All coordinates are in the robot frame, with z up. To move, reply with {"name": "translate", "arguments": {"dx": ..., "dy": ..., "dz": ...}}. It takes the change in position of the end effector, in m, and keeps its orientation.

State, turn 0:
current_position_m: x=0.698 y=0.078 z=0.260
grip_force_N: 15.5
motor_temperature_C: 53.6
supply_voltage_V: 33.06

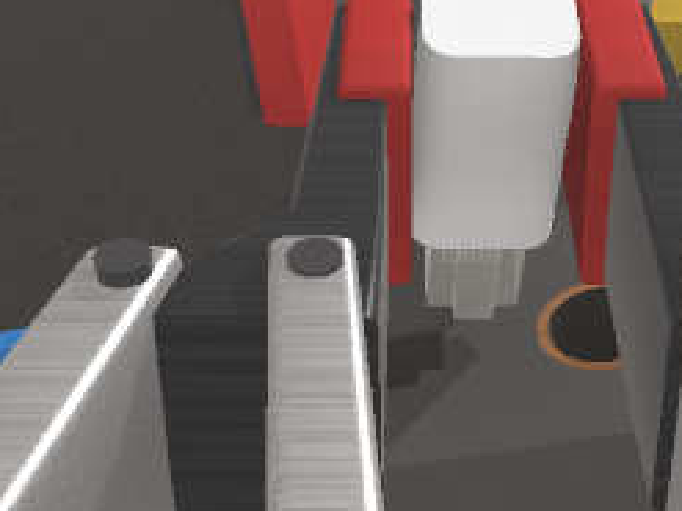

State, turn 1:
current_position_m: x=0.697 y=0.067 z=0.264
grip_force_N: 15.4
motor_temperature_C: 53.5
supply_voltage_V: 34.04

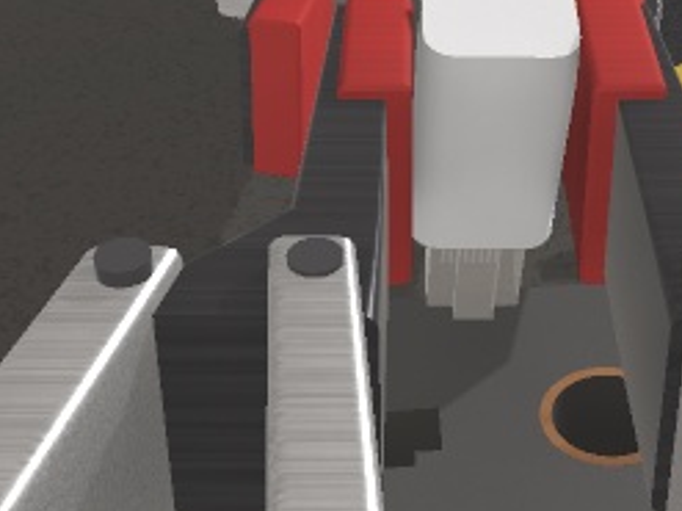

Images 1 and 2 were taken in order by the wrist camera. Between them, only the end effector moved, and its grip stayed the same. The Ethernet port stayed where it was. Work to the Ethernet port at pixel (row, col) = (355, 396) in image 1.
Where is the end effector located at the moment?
x=0.697 y=0.067 z=0.264
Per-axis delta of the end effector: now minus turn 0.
x=-0.001 y=-0.011 z=0.004
